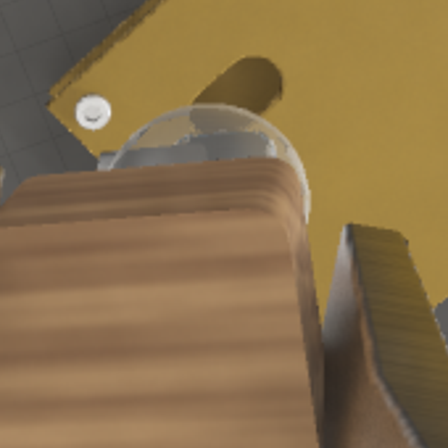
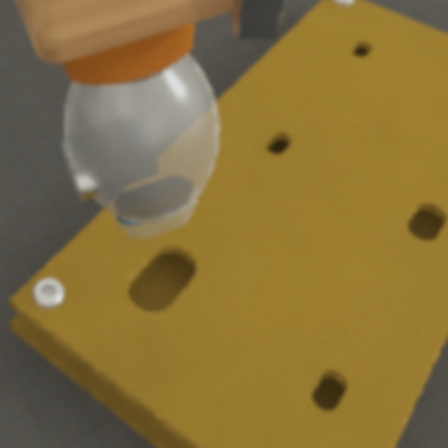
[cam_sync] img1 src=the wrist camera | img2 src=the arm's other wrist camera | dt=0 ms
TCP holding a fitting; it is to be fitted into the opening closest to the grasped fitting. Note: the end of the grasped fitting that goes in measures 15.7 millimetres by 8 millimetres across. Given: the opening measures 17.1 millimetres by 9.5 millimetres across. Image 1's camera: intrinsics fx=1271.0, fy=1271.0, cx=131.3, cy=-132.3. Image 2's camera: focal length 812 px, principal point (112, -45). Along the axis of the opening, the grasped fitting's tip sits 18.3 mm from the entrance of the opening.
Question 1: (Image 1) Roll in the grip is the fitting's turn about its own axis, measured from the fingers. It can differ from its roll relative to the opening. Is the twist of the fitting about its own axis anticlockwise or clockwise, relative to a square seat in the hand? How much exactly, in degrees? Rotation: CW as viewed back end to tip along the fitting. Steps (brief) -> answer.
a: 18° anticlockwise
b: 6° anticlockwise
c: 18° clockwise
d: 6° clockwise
Across its tip, its midline runs from (185, 154) to (267, 147)
Square in the fingers, that would run from (185, 141) to (267, 159)
So it's rolled about 18° anticlockwise
Final answer: a

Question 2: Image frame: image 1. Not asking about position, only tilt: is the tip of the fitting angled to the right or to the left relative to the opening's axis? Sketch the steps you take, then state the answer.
Tip at (226, 150)
50 mm back along its center line: (169, 289)
If it were straight, that would be at (251, 331)
The difference has a component of 74.8 px to the left
At about 9.06 px/mm, that's 74.8 / 9.06 = 8.3 mm
Its back end leans asin(8.3 / 50) = 10° that way, so its tip points to the right
Final answer: right

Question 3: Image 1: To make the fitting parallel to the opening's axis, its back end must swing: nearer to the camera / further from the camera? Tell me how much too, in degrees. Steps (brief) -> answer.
Tip at (226, 150)
50 mm back along its center line: (169, 289)
If it were straight, that would be at (251, 331)
The difference has a component of 48.2 px nearer to the camera
At about 8.37 px/mm, that's 48.2 / 8.37 = 5.8 mm
Its back end leans asin(5.8 / 50) = 7° that way, so its tip points further from the camera
Final answer: 7° further

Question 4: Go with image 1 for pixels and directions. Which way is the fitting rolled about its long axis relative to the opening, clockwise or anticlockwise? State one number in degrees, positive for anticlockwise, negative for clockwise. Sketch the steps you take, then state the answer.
Across its tip, its midline runs from (185, 154) to (267, 147)
Matched to the opening, that would run from (195, 176) to (257, 124)
So it's rolled about 34° clockwise
Final answer: -34

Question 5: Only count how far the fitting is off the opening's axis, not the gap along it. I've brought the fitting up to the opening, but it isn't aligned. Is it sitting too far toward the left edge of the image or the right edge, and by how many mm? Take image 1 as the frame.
The left edge, 2.7 mm
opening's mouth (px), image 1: (235, 100)
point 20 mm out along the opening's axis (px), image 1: (244, 148)
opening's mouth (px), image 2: (162, 276)
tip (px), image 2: (157, 220)
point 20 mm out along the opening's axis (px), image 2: (170, 208)
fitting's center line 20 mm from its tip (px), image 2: (144, 139)
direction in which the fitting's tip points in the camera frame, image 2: [0.15, 0.87, 0.46]
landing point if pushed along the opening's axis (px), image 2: (150, 282)
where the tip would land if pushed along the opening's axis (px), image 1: (219, 105)

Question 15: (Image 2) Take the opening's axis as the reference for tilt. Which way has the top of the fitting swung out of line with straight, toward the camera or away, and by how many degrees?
Away from the camera, 2°
